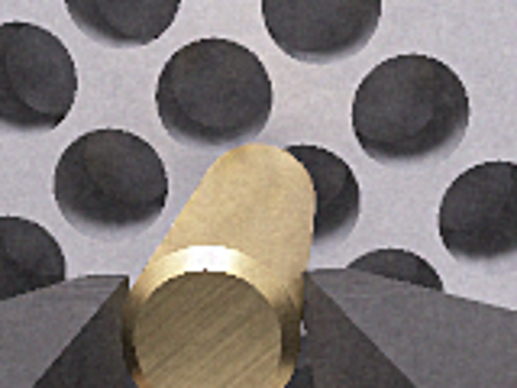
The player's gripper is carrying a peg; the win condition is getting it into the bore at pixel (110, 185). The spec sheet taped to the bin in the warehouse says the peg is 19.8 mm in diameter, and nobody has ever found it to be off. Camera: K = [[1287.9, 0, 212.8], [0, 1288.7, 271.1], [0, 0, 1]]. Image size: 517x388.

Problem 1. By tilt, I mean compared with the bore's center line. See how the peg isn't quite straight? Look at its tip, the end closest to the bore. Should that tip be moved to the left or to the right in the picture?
Left
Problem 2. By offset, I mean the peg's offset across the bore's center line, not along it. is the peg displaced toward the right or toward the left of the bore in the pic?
toward the right
